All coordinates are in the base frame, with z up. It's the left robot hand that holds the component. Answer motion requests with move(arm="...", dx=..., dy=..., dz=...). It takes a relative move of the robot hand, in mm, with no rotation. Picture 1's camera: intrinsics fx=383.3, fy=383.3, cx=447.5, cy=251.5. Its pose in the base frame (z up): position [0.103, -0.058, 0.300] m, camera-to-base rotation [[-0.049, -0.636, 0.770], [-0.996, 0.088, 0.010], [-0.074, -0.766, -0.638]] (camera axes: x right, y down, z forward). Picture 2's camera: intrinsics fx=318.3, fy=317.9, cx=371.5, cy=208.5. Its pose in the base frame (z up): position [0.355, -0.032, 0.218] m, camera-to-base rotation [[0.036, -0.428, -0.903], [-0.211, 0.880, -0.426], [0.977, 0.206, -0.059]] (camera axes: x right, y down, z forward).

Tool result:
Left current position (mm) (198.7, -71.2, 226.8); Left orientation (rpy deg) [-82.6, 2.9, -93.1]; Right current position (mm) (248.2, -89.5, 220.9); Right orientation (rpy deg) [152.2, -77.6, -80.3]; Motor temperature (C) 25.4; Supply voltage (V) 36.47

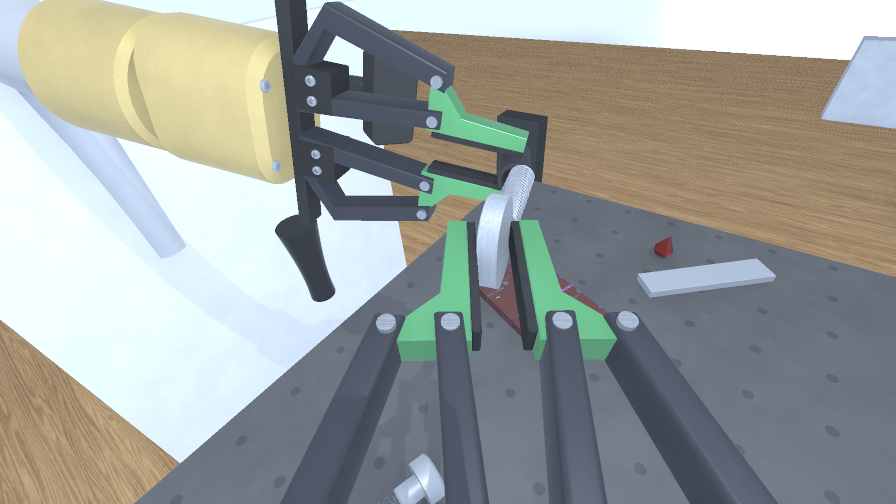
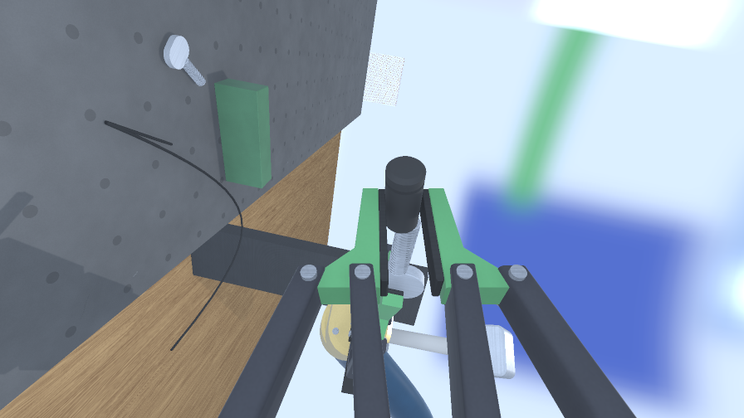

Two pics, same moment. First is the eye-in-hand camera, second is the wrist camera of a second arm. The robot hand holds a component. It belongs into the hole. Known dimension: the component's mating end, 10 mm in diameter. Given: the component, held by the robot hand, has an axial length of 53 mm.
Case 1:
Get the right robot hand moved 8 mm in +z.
move(arm="right", dx=0.0, dy=0.0, dz=8.0)
